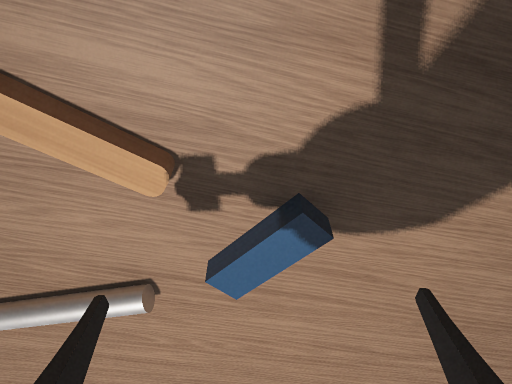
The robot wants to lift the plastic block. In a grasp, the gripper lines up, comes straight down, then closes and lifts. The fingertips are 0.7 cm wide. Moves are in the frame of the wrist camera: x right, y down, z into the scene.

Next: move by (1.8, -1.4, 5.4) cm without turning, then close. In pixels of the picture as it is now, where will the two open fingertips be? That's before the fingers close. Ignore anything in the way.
(192, 236) and (398, 231)

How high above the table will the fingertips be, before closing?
0.9 cm

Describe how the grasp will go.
It's held firmly, and lifts cleanly.
